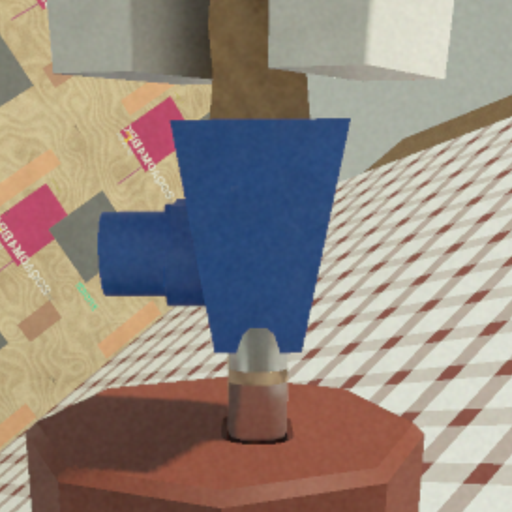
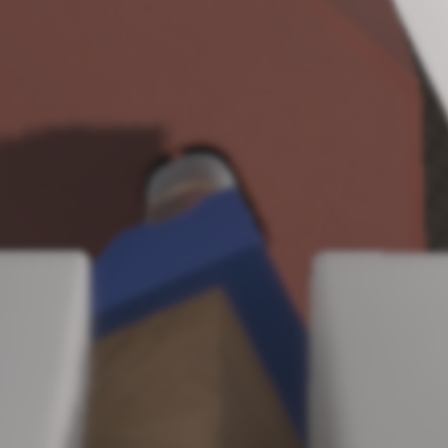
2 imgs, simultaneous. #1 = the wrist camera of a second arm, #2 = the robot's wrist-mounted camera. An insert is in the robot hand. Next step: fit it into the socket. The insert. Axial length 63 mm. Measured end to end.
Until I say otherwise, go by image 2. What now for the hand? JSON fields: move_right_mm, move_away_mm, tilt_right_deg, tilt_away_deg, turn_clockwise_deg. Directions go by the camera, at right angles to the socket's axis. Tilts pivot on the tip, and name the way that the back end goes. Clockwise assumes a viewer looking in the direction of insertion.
{"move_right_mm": -0.1, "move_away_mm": -0.1, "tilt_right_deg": 0, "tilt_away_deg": 0, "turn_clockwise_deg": 0}
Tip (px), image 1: (256, 426)
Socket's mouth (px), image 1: (256, 427)
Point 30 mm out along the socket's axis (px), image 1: (260, 115)
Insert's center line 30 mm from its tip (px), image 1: (258, 113)
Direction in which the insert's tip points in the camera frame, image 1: [0.01, 0.94, 0.35]
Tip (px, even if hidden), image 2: (205, 215)
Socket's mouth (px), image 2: (204, 213)
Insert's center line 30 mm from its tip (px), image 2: (200, 414)
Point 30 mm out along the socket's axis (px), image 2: (203, 410)
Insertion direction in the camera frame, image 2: [0.01, -0.27, 0.96]
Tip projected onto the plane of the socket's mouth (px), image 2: (205, 214)
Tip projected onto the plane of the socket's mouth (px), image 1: (256, 428)
